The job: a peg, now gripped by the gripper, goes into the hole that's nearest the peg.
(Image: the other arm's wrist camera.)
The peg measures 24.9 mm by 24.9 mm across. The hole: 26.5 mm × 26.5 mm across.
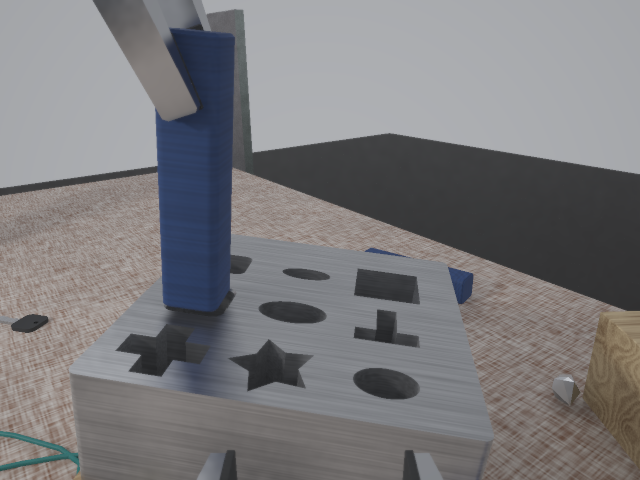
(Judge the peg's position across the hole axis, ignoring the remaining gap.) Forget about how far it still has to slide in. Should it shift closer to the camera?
No
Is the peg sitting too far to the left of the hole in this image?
Yes
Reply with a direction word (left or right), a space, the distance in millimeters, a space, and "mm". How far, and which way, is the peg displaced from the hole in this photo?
left 2 mm
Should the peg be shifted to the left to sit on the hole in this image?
No
